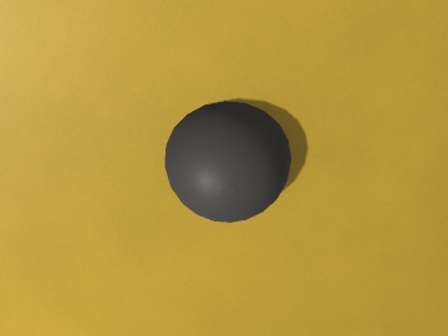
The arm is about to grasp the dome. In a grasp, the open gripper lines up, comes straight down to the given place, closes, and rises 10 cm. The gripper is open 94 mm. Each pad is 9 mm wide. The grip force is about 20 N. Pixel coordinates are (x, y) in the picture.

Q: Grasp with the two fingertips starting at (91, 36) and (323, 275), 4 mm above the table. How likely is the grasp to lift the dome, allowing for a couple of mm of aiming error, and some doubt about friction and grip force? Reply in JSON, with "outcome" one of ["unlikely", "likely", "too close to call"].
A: {"outcome": "likely"}
